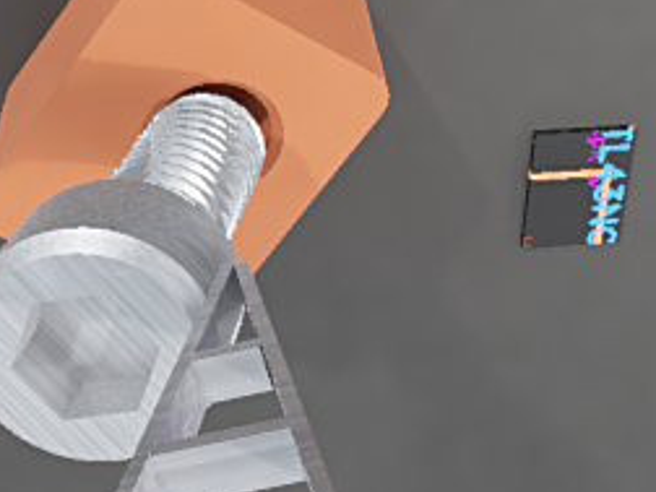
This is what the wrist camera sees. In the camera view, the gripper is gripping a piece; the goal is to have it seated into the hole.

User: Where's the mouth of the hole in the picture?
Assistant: x=213, y=139

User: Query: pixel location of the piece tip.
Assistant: x=207, y=146

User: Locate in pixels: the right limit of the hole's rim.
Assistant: x=272, y=136

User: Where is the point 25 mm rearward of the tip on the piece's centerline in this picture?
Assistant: x=165, y=219

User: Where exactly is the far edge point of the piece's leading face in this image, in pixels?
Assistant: x=205, y=196

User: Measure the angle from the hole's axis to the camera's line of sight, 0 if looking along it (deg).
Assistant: 34.5

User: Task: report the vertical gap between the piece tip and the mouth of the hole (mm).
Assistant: 9

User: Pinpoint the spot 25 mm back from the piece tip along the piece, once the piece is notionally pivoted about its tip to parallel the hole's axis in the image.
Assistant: x=206, y=245

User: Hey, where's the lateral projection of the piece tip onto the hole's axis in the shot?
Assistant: x=213, y=168

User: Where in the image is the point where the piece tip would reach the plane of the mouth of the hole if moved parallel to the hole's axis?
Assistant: x=207, y=118

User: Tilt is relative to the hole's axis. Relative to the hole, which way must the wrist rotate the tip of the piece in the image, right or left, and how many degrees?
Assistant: Left, 13.4 degrees

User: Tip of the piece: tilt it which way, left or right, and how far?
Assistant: 13.4° to the left

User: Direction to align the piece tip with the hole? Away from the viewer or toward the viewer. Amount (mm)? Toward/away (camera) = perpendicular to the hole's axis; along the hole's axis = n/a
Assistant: 4 mm away

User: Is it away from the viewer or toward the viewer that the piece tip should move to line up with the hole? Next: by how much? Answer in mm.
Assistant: 4 mm away

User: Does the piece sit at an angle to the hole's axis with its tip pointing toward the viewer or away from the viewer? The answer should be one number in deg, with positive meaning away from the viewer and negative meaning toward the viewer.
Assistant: 10.5

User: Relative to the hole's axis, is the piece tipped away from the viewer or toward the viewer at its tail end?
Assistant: Toward
